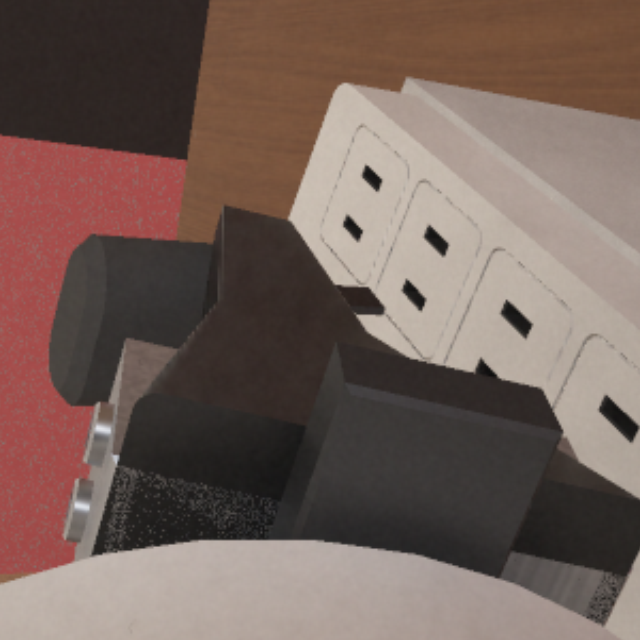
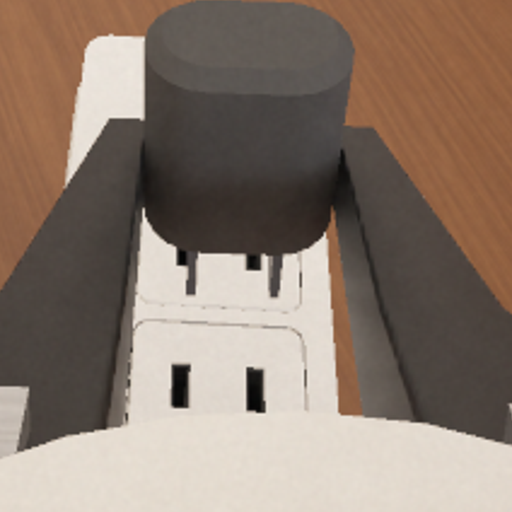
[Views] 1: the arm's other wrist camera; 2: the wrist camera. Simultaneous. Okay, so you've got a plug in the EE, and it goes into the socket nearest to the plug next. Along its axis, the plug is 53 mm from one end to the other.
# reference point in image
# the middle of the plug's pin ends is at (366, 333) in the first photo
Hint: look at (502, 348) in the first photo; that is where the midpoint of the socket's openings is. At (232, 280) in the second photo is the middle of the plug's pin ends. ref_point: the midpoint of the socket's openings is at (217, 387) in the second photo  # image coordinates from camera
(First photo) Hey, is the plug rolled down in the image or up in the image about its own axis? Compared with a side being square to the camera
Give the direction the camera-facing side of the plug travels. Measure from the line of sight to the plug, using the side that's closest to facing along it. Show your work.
Across its tip, its midline runs from (353, 367) to (378, 297)
Square to the camera, that would run from (365, 375) to (366, 290)
So it's rolled about 33° down in the image
Answer: down
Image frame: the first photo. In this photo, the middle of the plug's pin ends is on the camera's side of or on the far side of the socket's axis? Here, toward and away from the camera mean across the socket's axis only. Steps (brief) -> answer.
The first photo: tip at (366, 333), socket at (502, 348)
The second photo: tip at (232, 280), socket at (217, 387)
Let g be the gap along the axis, d the offset away from the first photo's camera, and s the offset downward in the first photo
s ≈ -1.1 mm
In the first photo it looks 22.3 mm out along the axis: 0.75 g + 0.66 d = 22.3
In the second photo it looks -0.4 mm across the axis (right is positive): -0.65 d - 0.76 s = -0.4
Solving: g = 28.1 mm, d = 1.9 mm
Answer: far side
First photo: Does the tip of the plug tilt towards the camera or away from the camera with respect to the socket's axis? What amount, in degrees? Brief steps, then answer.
If it were straight, the plug would be seen about 55° from end-on
It's seen about 59° from end-on
Its back end leans 59 - 55 = 4° away from the camera, so its tip points towards the camera
Answer: 4° towards
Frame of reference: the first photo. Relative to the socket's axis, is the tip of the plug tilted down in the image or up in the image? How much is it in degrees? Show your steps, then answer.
Tip at (366, 333)
50 mm back along its center line: (84, 319)
If it were straight, that would be at (90, 314)
The difference has a component of 5.7 px down in the image
At about 6.7 px/mm, that's 5.7 / 6.7 = 0.9 mm
Its back end leans asin(0.9 / 50) = 1° that way, so its tip points up in the image
Answer: 1° up
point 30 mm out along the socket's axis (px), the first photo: (362, 339)
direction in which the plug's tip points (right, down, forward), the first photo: [0.92, 0.12, 0.36]
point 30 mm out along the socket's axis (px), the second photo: (233, 286)
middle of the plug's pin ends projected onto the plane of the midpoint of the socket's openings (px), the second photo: (217, 375)
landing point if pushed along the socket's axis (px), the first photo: (495, 341)
